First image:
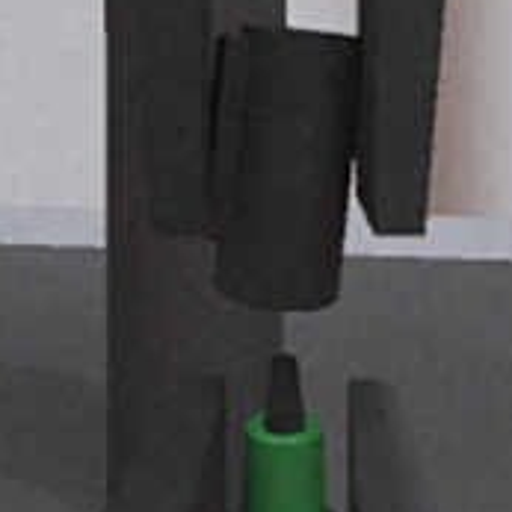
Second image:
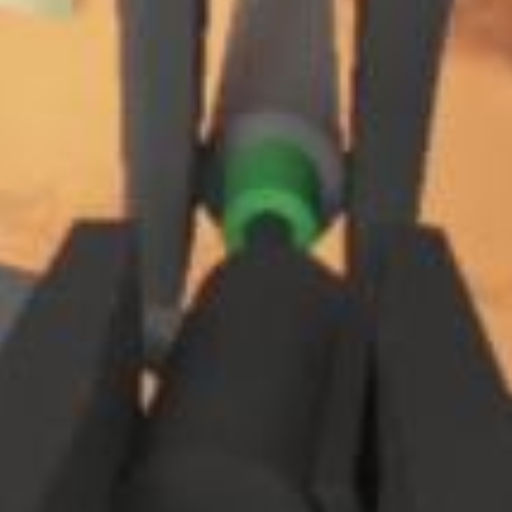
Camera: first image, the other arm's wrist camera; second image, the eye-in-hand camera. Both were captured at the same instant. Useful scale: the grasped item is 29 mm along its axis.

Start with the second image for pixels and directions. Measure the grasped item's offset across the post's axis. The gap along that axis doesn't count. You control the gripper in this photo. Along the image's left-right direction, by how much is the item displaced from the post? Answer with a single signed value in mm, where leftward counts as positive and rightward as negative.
-1.0 mm
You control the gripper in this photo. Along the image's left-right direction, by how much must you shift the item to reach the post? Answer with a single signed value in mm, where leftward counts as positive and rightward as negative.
+1.0 mm
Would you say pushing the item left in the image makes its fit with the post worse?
No
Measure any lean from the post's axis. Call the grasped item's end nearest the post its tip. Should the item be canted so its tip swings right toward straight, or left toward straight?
Left
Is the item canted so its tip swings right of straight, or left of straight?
Right
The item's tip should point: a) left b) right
a
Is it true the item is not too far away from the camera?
No
